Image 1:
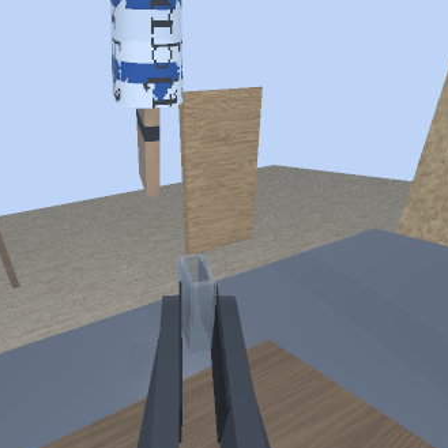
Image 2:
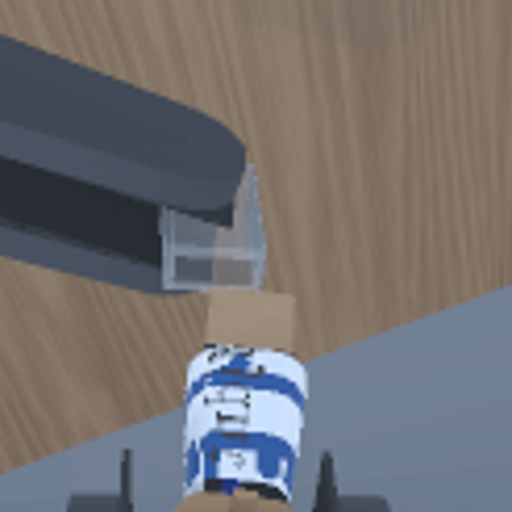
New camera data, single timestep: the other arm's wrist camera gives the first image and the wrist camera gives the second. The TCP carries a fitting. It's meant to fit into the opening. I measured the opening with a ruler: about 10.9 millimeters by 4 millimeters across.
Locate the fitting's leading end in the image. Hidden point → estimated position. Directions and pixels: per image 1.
x=148, y=184
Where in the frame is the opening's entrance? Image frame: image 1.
x=196, y=268
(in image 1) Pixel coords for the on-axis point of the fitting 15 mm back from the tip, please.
x=147, y=98
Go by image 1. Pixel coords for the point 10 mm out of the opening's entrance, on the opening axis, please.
x=197, y=231
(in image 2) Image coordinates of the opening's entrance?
x=214, y=271
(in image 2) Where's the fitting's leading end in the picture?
x=251, y=299
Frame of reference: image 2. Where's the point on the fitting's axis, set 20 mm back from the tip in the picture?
x=243, y=421
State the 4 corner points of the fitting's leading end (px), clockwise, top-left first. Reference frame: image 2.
x=213, y=286, x=292, y=294, x=289, y=312, x=211, y=304
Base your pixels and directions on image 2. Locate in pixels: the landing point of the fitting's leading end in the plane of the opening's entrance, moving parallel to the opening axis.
x=239, y=204
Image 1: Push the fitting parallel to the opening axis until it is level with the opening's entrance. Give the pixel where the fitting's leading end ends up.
x=156, y=269
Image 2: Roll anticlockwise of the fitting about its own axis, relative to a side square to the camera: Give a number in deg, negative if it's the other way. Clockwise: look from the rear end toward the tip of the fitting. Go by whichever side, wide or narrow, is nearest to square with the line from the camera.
-4
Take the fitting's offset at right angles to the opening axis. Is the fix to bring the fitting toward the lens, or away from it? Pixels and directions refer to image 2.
Away from the lens, 9 mm.
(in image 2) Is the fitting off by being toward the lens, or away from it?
Toward the lens, 9 mm.
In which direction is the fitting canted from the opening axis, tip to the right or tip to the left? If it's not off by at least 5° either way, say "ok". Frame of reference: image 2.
right
